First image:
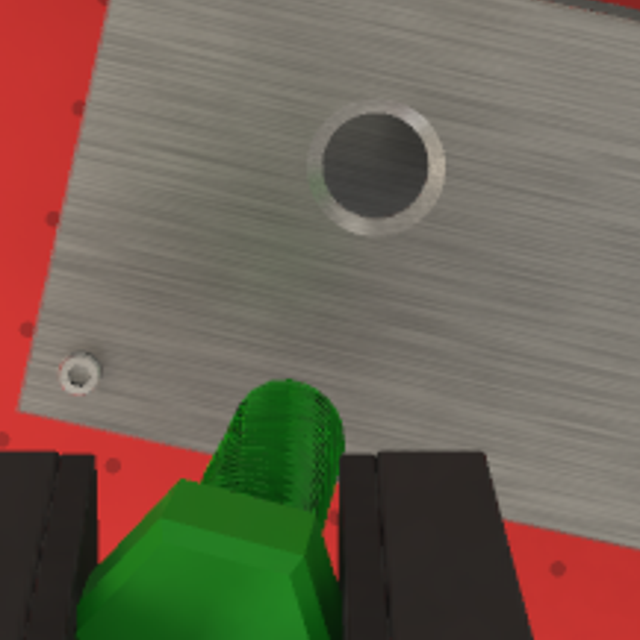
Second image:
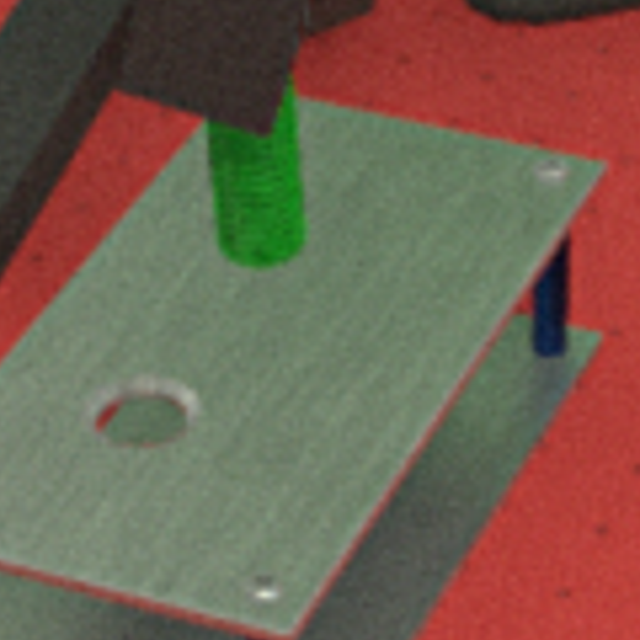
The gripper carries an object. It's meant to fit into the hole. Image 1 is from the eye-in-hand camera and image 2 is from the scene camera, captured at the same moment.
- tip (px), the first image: (288, 435)
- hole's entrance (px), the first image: (376, 167)
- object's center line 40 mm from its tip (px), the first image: (219, 618)
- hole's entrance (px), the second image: (141, 411)
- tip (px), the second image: (262, 241)
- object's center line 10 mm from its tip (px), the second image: (256, 171)
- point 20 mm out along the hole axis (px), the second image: (131, 271)
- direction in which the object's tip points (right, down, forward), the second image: [0.04, 0.74, 0.67]
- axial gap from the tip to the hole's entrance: 31.9 mm
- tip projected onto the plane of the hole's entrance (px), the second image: (272, 472)
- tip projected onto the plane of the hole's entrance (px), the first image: (287, 339)
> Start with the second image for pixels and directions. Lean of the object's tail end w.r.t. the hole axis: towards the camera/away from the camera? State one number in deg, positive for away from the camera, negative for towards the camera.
-6.1
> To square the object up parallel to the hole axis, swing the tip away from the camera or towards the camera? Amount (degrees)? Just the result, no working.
towards, 6.1 degrees
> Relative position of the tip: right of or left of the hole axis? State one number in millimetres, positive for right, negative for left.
14.7
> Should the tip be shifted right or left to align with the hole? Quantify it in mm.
left, 14.7 mm
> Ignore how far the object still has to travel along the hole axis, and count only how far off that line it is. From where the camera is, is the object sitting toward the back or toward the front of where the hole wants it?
front
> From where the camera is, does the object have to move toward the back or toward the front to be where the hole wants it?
back
